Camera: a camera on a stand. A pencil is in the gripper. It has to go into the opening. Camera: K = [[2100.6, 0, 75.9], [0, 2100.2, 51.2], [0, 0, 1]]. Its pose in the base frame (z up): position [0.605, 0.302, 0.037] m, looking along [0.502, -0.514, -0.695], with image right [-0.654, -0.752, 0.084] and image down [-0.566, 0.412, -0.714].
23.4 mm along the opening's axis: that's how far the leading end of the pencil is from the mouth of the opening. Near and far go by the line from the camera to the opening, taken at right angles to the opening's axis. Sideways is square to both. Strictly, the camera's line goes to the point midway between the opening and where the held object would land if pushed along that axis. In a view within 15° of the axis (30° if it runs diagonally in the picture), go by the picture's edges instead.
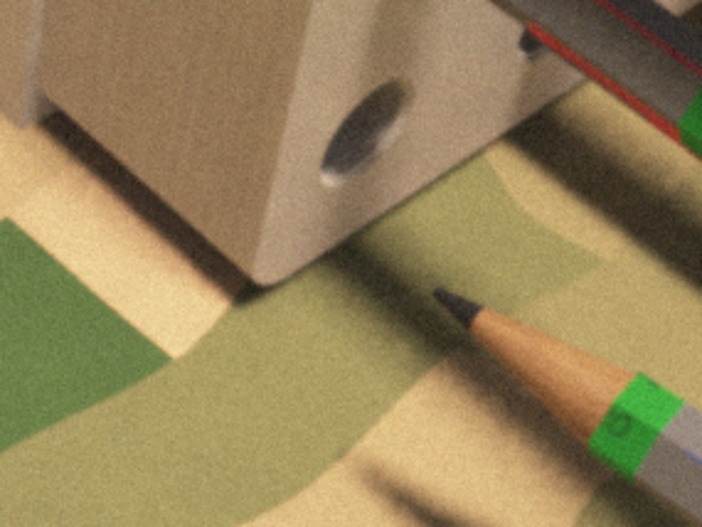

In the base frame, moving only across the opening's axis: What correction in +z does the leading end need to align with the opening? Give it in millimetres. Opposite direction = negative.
-10.9
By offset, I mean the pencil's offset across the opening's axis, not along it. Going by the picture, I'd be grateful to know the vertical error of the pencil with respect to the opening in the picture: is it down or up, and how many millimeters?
Down, 7.7 mm
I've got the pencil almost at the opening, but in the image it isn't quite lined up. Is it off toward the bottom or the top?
bottom
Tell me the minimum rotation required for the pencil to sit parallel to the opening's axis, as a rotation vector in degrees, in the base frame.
[0, 0, -8]
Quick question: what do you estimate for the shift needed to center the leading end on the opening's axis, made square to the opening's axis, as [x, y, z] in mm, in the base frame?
[0.0, -18.8, -10.9]
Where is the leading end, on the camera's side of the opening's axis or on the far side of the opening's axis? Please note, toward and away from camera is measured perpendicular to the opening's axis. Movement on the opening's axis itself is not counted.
camera's side
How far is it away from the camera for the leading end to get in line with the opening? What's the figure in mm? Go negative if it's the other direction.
20.3
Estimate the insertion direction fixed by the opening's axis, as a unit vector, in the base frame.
[1.00, 0.00, 0.00]
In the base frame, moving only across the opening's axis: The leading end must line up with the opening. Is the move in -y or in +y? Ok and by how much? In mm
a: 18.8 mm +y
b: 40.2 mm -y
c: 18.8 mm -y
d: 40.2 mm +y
c
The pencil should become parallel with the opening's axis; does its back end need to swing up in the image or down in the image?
down
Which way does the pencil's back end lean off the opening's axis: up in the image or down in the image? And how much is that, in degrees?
5.8° up
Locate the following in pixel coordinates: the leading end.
[434, 290]
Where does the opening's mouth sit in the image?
[367, 133]
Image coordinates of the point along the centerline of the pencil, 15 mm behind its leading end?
[574, 385]
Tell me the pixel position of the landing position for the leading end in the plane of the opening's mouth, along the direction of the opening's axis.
[255, 139]
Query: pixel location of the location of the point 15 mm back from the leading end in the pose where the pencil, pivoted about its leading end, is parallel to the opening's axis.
[561, 397]
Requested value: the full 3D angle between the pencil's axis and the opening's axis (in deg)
7.5
